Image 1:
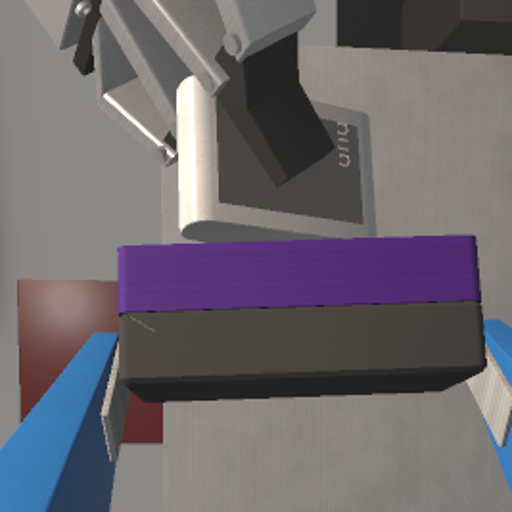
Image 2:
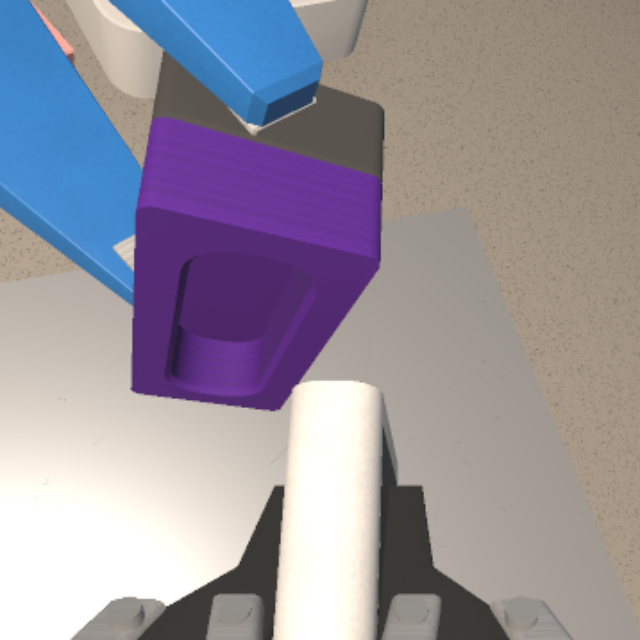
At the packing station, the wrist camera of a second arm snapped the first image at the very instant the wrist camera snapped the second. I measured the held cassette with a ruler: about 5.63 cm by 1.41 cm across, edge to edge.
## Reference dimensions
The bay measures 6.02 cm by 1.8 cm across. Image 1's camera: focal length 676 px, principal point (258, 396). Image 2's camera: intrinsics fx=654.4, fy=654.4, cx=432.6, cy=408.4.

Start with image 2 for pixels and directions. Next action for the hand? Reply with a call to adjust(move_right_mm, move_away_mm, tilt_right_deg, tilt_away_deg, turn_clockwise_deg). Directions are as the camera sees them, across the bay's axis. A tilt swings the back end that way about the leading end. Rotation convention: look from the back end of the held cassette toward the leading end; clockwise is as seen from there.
adjust(-23.7, -4.4, 0, 0, 24)
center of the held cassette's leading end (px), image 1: (283, 242)
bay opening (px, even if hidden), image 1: (293, 265)
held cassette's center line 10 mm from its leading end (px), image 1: (281, 206)
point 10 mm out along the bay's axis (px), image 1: (291, 224)
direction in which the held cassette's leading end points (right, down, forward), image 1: [0.04, 0.99, -0.13]
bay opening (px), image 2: (230, 341)
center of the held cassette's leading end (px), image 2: (354, 433)
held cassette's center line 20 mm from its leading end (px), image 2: (349, 540)
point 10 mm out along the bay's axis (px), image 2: (224, 392)
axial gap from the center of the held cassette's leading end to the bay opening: 14.7 mm
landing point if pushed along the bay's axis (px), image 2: (357, 361)
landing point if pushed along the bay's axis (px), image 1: (285, 295)
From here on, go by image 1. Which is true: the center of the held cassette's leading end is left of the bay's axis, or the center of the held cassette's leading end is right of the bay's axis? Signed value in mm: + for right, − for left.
-2.1
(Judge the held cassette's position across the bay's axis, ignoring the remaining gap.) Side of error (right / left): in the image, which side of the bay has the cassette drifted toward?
Left
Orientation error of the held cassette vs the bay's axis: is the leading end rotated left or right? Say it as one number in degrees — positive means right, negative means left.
0
